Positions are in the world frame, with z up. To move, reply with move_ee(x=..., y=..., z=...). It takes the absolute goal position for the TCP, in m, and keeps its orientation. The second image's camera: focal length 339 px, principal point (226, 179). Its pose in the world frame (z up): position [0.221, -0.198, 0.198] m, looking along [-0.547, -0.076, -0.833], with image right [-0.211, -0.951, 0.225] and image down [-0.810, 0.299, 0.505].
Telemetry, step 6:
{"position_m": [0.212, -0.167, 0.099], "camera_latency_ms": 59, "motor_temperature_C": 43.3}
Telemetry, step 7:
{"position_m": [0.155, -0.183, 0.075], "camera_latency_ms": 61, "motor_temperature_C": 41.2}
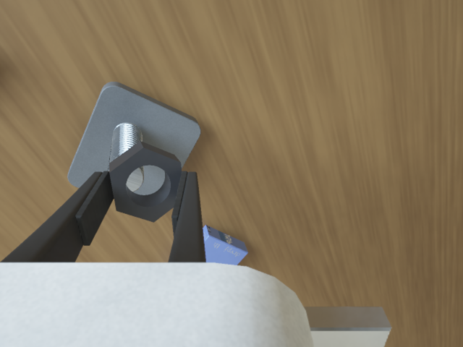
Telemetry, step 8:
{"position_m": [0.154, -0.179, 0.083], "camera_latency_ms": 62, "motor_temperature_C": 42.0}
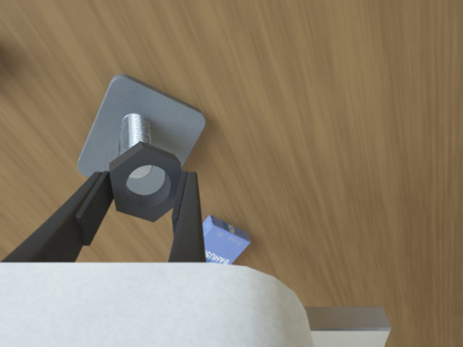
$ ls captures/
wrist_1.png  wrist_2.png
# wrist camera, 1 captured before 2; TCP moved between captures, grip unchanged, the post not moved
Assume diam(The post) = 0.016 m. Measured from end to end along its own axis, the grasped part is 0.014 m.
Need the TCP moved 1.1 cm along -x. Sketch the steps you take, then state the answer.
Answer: Now at [0.154, -0.179, 0.083]
Move by [-0.011, 0.000, 0.000]
x: 0.154 - 0.011 = 0.143
y: -0.179 + 0.000 = -0.179
z: 0.083 + 0.000 = 0.083
So: move_ee(x=0.143, y=-0.179, z=0.083)

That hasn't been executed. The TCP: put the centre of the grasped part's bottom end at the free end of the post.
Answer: move_ee(x=0.151, y=-0.174, z=0.065)
